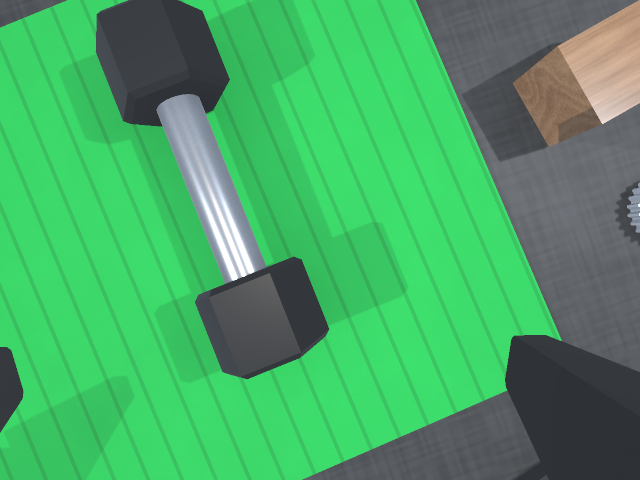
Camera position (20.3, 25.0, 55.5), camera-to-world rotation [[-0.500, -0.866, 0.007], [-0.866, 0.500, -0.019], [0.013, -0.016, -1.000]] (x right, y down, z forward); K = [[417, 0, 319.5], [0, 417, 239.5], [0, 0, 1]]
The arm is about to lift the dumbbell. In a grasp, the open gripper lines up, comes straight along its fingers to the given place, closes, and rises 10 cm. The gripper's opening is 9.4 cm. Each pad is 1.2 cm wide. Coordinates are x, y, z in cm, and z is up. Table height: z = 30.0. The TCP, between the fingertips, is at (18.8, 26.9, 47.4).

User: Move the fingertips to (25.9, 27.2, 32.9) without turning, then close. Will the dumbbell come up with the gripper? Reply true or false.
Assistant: false
